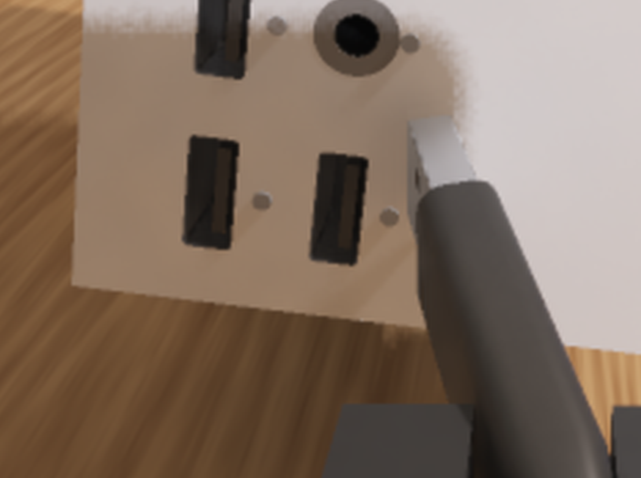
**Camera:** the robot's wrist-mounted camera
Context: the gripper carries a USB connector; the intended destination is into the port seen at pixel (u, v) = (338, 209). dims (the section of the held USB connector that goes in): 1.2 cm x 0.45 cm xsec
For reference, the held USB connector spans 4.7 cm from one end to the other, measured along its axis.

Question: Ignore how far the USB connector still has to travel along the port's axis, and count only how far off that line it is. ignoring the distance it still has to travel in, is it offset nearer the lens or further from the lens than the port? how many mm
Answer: nearer the lens, 8.6 mm

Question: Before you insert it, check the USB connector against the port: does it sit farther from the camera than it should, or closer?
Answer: Closer

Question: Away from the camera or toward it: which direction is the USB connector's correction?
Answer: Away from the camera.

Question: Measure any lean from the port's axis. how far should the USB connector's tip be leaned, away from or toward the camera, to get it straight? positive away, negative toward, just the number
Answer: +4°

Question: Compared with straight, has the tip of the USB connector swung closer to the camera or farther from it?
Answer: closer

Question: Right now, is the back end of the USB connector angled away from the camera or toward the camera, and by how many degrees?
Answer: Away from the camera, 4 degrees

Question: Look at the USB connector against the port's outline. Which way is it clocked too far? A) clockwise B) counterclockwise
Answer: B

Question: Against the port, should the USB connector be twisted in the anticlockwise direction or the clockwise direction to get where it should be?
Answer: clockwise

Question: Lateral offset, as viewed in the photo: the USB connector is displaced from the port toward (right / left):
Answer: Right

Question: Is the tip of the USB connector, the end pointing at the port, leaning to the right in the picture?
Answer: No

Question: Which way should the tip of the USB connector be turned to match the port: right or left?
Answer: Right

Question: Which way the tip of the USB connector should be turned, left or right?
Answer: It should be turned to the right.
